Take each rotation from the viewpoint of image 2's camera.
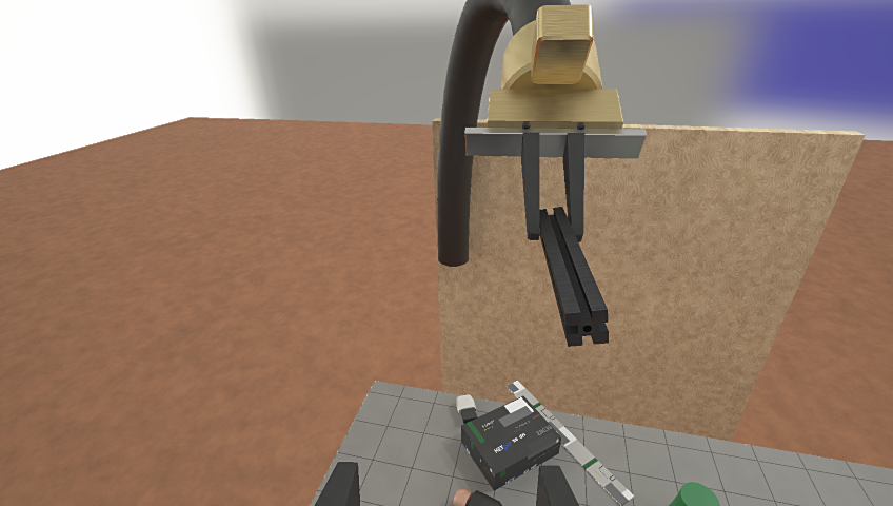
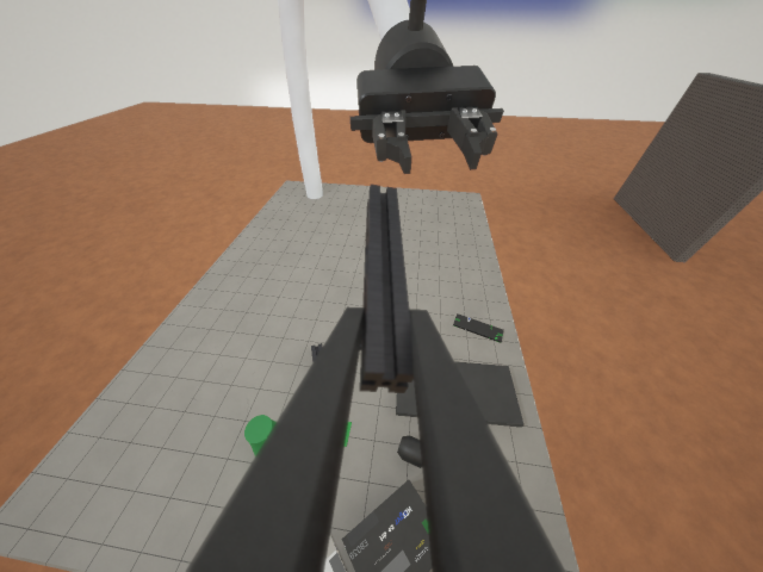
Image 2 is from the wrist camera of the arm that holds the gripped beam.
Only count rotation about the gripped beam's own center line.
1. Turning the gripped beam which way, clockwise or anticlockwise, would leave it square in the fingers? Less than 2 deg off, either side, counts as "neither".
Anticlockwise
